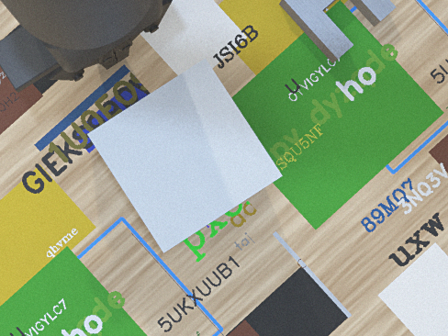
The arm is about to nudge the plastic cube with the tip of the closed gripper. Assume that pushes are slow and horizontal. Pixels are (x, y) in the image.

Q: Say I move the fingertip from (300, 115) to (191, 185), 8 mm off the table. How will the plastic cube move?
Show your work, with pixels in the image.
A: In the image, it goes mostly left.
The center of mass is at (183, 159).
The push's line passes below the center of mass.
Pushing left, below the center of mass, turns it clockwise.
Answer: It slides, and turns clockwise by about 25° (seen from above).
